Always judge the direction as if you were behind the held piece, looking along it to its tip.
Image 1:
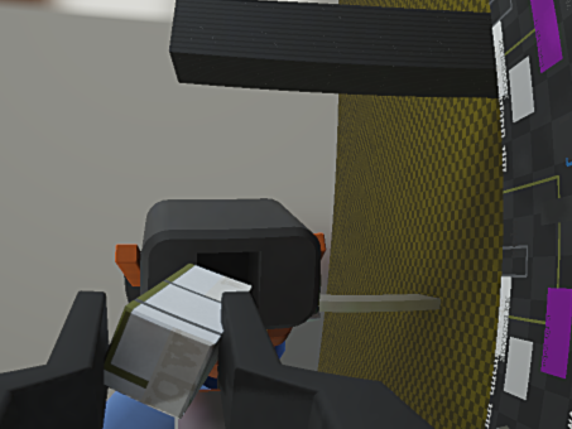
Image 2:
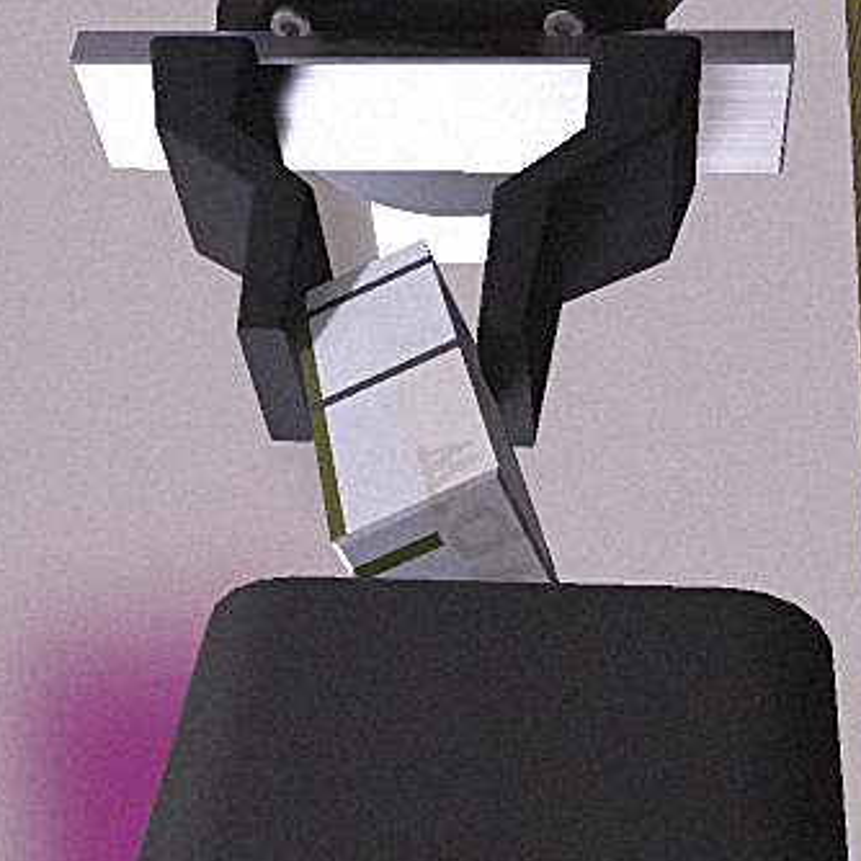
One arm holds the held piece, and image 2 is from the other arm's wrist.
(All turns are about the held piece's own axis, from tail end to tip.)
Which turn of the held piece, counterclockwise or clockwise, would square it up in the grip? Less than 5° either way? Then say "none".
Counterclockwise
